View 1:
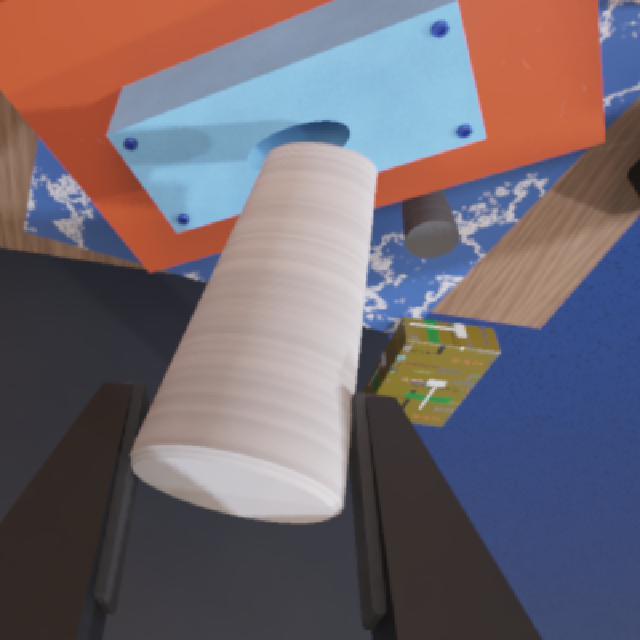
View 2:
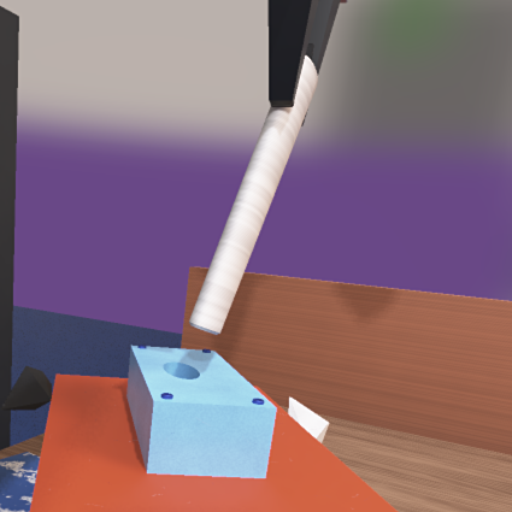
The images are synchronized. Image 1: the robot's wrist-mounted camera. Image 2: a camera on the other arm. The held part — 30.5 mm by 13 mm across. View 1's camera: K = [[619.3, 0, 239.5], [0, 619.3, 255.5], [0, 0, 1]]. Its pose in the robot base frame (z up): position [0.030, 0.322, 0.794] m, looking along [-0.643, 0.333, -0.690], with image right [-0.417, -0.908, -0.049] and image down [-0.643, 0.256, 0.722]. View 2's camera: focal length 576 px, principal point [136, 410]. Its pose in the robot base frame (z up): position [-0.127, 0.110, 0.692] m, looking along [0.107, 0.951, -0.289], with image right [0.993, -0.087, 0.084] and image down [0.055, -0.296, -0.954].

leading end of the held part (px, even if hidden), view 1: [321, 163]

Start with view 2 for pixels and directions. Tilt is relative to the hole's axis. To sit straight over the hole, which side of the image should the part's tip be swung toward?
Right

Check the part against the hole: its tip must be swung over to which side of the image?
Right
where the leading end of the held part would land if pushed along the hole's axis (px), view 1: [318, 122]

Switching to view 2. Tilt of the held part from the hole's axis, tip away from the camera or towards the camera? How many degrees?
towards, 7°

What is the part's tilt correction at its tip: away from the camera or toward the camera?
The tip needs 7° away from the camera.
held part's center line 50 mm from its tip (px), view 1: [293, 262]
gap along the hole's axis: 20.1 mm
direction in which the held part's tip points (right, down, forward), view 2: [-0.34, 0.92, 0.18]

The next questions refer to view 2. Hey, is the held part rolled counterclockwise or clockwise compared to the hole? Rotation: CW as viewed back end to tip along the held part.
clockwise

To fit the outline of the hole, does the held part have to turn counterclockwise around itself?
yes
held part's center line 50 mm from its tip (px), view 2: [248, 214]
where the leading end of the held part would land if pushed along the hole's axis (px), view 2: [198, 375]

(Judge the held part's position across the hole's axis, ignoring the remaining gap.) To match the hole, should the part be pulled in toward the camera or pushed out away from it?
Pushed out
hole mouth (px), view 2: [181, 370]
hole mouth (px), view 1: [297, 147]
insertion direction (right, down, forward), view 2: [-0.08, 0.95, 0.29]
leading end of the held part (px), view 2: [203, 330]

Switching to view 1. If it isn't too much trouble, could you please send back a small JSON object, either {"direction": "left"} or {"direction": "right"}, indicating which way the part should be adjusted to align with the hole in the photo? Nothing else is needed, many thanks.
{"direction": "left"}

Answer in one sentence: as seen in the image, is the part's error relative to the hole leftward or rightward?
Its error is rightward.
